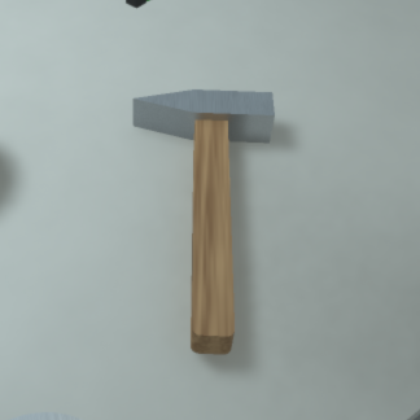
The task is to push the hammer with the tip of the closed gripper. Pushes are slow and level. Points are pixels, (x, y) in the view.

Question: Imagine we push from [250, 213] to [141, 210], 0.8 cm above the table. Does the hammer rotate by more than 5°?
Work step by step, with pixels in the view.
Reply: In the view, it goes mostly left.
The center of mass is at [215, 125]. Projected to the push's height, it's at [214, 132].
The push's line passes below the center of mass.
Pushing left, below the center of mass, turns it clockwise.
Answer: Yes.
